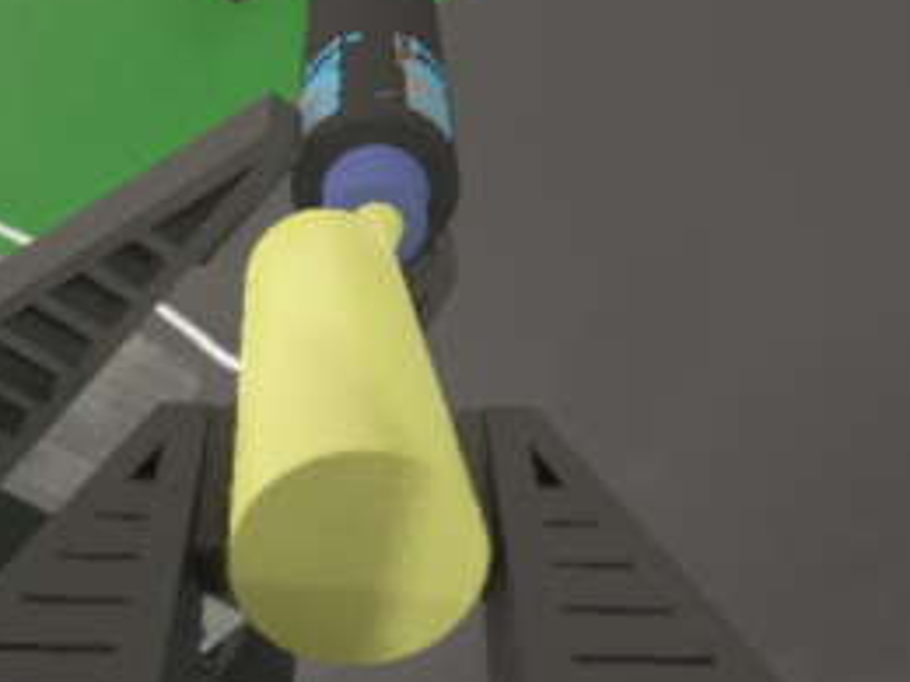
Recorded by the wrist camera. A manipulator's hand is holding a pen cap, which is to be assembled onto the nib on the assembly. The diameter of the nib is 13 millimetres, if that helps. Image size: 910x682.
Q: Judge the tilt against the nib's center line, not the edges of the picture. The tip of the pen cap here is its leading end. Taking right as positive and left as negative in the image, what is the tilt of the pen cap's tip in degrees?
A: -4°
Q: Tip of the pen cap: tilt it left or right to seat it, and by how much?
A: Right by 4°
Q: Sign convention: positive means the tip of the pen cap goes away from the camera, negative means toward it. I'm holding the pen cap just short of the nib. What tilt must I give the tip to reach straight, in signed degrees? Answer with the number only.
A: -16
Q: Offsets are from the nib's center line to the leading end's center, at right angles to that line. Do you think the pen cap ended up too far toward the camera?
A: No
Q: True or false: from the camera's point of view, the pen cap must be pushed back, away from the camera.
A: False
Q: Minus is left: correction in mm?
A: 6.1 mm
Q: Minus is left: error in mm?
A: -6.1 mm
